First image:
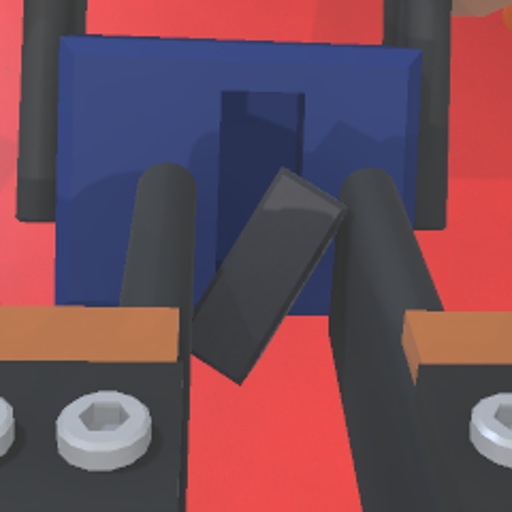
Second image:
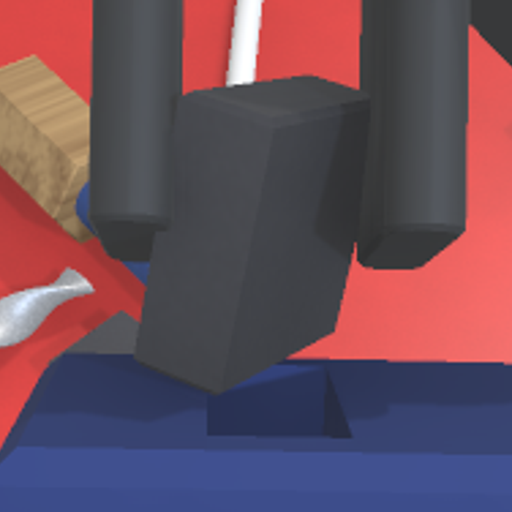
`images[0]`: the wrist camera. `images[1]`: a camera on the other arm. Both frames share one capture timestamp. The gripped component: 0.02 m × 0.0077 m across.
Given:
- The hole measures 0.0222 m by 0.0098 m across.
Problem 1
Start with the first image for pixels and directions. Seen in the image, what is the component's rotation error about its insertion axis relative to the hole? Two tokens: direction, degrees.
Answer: clockwise 30
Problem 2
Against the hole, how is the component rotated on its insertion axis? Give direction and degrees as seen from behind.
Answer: Clockwise 30°
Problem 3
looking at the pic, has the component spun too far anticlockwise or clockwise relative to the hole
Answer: clockwise
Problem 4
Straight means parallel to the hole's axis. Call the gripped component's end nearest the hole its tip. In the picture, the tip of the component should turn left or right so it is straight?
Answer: left
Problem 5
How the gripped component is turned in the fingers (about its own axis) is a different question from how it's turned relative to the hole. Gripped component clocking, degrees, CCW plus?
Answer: -30°
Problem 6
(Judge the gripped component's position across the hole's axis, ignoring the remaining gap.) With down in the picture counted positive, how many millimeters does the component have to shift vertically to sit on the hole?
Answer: -9 mm
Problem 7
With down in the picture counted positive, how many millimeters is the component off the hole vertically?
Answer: 9 mm
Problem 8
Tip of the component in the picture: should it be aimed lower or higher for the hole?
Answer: higher
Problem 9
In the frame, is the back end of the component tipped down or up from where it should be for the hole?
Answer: up
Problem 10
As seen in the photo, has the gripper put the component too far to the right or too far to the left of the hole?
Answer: It has put it too far to the right.
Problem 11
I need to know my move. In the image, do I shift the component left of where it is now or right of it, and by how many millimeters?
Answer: Left of it, 2 mm
